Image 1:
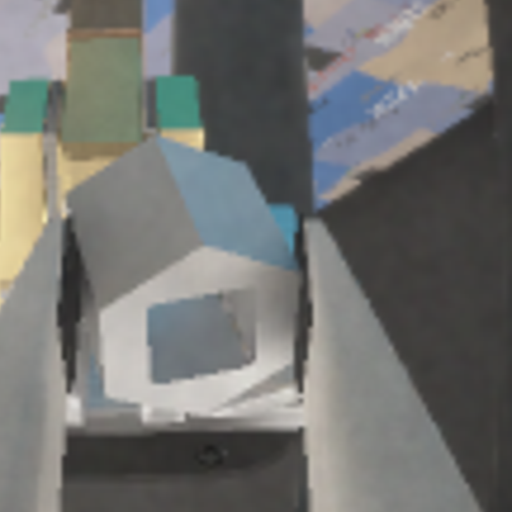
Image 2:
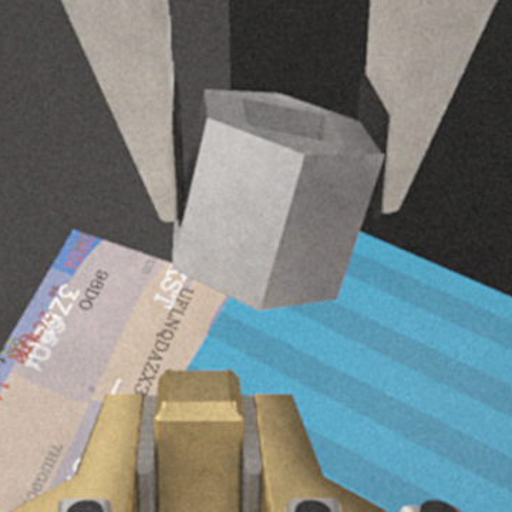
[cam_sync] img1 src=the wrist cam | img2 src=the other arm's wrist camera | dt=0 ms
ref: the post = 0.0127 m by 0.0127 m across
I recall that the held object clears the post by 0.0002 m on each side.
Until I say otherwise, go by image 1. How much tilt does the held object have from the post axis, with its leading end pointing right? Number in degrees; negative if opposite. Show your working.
Leading end at (156, 220)
20 mm back along its center line: (197, 322)
If it were straight, that would be at (160, 308)
The difference has a component of 37.3 px right
At about 8.57 px/mm, that's 37.3 / 8.57 = 4.4 mm
Its rear end leans asin(4.4 / 20) = 13° that way, so its leading end points left
=> -13
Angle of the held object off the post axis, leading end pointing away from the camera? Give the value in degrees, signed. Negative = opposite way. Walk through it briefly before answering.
Leading end at (156, 220)
20 mm back along its center line: (197, 322)
If it were straight, that would be at (160, 308)
The difference has a component of 16.7 px away from the camera
At about 6.98 px/mm, that's 16.7 / 6.98 = 2.4 mm
Its rear end leans asin(2.4 / 20) = 7° that way, so its leading end points towards the camera
=> -7
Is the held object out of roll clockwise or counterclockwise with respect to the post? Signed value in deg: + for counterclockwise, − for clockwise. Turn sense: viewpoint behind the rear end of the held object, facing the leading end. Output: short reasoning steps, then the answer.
Across its leading end, its midline runs from (66, 235) to (243, 205)
Matched to the post, that would run from (66, 233) to (243, 207)
So it's rolled about 1° counterclockwise
=> 1
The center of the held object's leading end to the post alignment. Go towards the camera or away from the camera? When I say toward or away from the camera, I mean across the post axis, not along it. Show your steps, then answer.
Image 1: leading end at (156, 220), post at (100, 186)
Image 2: leading end at (251, 262), post at (199, 385)
Let g be the gap along the axis, d the offset away from image 1's camera, and s the offset to the right in image 1
s ≈ 7.7 mm
In image 1 it looks 4.1 mm out along the axis: 0.48 g + 0.87 d - 0.04 s = 4.1
In image 2 it looks 17.6 mm out along the axis: 0.87 g - 0.5 d - 0.01 s = 17.6
Solving: g = 17.6 mm, d = -4.7 mm
=> away
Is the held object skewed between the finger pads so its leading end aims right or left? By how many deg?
15 deg left
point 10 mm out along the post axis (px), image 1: (99, 221)
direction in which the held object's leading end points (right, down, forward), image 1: [-0.26, -0.63, 0.73]
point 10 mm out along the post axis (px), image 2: (199, 323)
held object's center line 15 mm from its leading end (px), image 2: (276, 170)
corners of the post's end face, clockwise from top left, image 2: (165, 367), (232, 367), (236, 404), (162, 404)
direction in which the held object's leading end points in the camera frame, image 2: [-0.21, 0.91, 0.35]
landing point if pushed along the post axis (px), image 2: (249, 370)
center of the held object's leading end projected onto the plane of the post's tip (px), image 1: (153, 157)
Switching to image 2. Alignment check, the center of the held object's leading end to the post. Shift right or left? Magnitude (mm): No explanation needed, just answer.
7.6 mm left
